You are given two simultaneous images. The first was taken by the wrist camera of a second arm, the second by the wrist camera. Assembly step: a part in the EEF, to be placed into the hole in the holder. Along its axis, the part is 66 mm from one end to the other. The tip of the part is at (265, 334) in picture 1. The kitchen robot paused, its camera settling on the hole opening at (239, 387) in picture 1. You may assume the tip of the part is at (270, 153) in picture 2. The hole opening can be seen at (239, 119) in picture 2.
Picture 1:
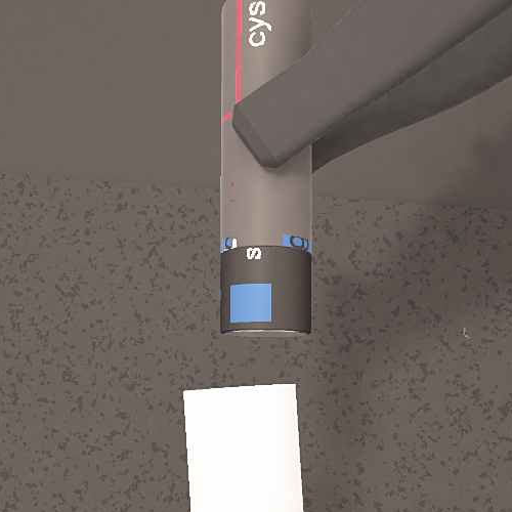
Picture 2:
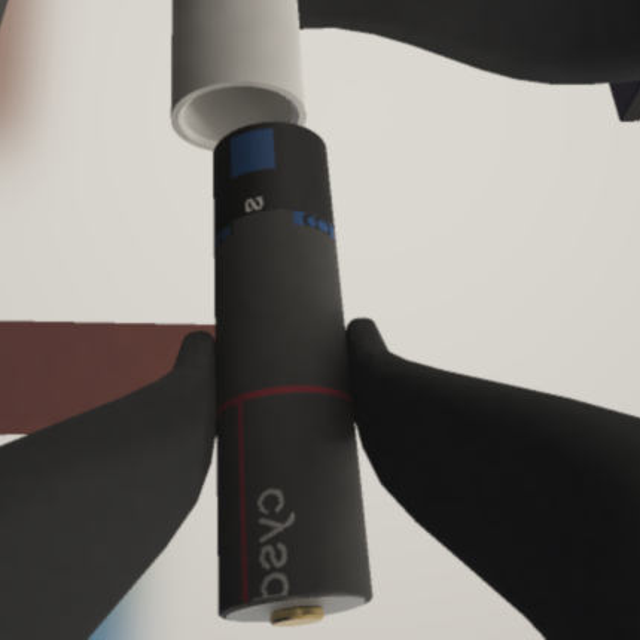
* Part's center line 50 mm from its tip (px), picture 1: (266, 86)
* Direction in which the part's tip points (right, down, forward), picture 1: [0.00, 1.00, -0.01]
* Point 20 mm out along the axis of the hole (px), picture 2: (243, 225)
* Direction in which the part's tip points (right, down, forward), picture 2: [-0.11, -0.80, 0.59]
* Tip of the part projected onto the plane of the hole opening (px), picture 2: (266, 99)
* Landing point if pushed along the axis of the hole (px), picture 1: (269, 385)
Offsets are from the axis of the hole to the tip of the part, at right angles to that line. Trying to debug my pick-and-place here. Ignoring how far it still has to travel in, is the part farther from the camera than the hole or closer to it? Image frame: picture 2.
Closer
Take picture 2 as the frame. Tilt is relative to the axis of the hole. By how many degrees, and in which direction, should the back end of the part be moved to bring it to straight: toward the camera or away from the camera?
3.9°, away from the camera
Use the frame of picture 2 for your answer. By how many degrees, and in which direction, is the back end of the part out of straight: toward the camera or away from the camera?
3.9°, toward the camera
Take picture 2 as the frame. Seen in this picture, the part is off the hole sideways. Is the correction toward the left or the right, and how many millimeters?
Toward the left, 4.8 mm
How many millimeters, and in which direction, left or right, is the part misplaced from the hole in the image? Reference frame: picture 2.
4.8 mm, right
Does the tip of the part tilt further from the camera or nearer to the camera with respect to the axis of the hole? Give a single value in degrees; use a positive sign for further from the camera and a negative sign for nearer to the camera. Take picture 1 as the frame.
-0.1
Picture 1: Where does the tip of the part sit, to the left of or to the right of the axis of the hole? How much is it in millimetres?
Right, 6.0 mm
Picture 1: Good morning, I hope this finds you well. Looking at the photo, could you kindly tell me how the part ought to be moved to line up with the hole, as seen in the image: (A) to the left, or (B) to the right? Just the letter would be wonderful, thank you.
A
